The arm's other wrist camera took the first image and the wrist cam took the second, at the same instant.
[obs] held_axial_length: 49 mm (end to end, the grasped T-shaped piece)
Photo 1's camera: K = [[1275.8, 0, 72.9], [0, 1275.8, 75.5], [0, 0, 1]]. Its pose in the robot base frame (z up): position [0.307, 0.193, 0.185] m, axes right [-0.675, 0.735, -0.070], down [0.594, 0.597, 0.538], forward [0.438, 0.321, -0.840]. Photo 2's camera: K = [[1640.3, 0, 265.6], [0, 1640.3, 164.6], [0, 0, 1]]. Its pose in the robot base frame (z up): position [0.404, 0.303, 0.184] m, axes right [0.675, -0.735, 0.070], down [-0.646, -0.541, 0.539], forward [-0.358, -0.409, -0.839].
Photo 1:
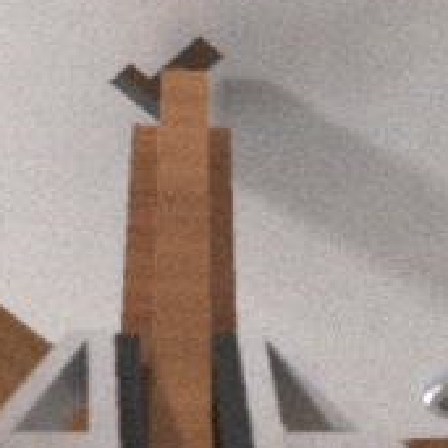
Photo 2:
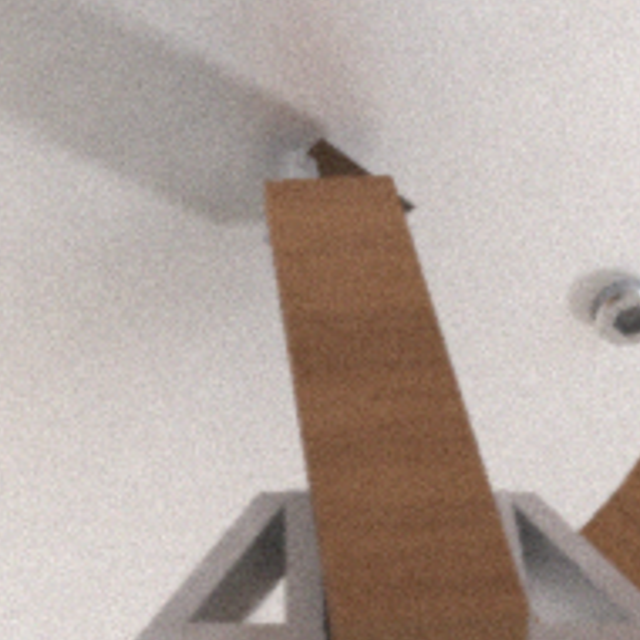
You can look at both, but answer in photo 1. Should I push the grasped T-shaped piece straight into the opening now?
No. Tilt the grasped T-shaped piece's tail end 6 deg closer to the camera, pivoting on its leading end. Turn it 42 deg clockwise, as seen from its tail end. Shift the grasped T-shaped piece 0.8 mm closer to the camera. Then push it straight in.
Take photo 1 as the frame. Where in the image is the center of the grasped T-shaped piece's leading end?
(182, 108)
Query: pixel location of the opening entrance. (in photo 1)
(180, 81)
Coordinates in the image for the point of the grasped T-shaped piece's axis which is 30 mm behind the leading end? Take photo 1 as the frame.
(179, 346)
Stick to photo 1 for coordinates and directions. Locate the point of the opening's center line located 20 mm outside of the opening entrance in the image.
(180, 203)
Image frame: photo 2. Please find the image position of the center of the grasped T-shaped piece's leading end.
(327, 233)
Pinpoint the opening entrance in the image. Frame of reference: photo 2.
(325, 214)
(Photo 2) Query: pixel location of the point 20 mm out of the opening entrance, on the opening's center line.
(353, 374)
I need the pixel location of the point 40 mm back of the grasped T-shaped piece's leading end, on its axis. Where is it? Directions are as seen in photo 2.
(404, 574)
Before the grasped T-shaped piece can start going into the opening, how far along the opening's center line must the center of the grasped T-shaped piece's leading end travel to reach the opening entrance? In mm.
3.8 mm
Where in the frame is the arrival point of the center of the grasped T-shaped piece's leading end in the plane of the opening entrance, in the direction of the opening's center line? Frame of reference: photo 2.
(323, 206)
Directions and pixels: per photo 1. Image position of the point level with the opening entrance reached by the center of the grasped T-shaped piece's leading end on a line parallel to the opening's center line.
(182, 87)
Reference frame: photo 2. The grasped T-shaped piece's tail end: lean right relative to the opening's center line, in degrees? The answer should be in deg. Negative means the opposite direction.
1
